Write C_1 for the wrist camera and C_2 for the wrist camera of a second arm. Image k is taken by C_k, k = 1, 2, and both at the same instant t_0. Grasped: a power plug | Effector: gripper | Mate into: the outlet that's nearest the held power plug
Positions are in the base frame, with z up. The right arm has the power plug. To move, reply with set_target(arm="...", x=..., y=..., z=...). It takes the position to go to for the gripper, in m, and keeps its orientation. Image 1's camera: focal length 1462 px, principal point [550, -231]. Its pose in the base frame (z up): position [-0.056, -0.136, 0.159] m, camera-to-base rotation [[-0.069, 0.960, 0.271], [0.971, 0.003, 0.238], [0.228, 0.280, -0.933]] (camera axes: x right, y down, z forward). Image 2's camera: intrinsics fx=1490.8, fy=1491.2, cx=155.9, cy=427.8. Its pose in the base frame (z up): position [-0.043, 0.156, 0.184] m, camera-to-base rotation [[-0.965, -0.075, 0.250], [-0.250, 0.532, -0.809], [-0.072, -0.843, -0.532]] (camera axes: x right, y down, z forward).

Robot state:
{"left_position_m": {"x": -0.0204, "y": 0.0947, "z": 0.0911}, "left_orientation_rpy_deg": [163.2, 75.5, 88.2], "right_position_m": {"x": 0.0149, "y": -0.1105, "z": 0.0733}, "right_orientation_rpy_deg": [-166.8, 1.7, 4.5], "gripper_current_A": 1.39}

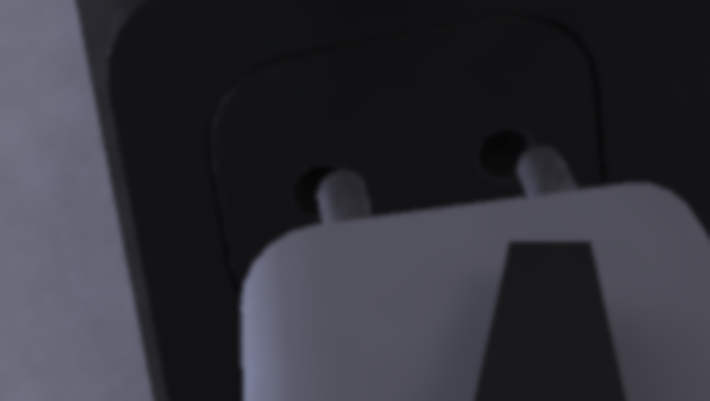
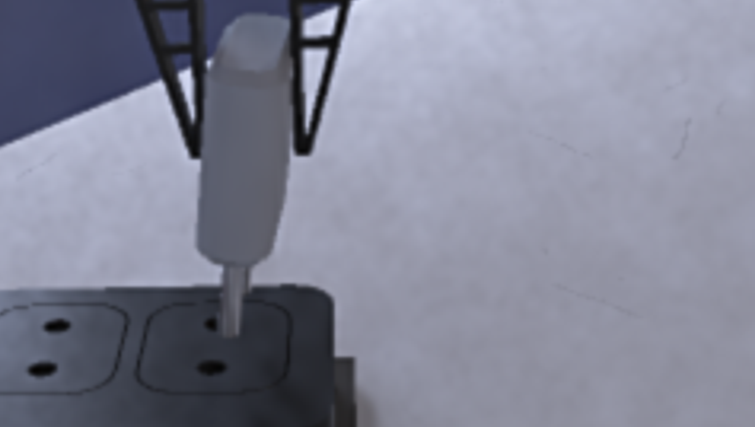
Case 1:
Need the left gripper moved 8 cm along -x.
set_target(arm="left", x=-0.1004, y=0.0947, z=0.0911)
